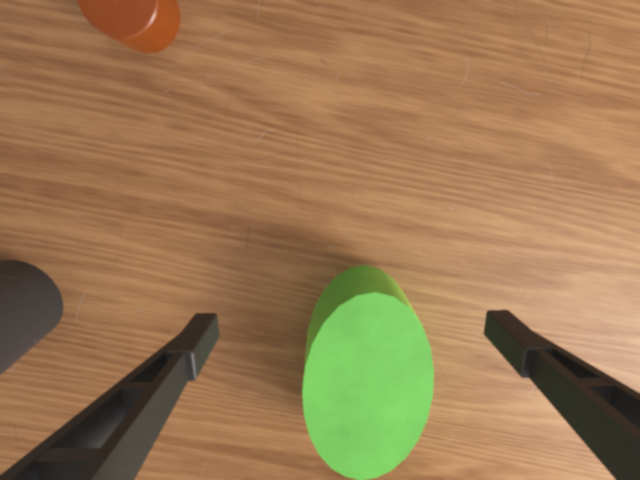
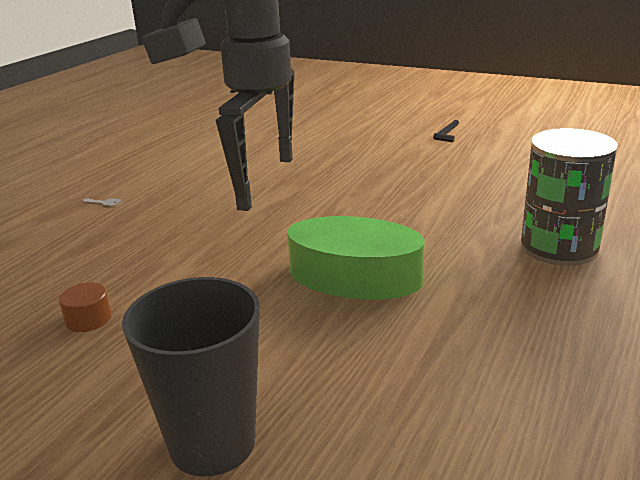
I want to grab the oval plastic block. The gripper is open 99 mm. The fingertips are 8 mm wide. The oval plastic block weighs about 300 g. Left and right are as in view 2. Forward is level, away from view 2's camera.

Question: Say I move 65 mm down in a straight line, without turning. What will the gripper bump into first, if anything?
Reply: Nothing
